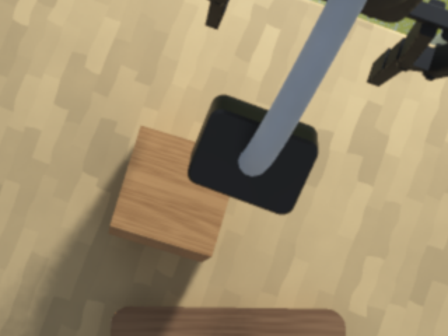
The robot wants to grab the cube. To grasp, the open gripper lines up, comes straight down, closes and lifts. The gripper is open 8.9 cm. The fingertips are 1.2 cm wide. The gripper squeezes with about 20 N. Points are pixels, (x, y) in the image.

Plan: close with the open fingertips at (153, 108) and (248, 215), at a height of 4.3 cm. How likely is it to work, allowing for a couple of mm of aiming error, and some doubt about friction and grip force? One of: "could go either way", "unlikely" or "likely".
unlikely
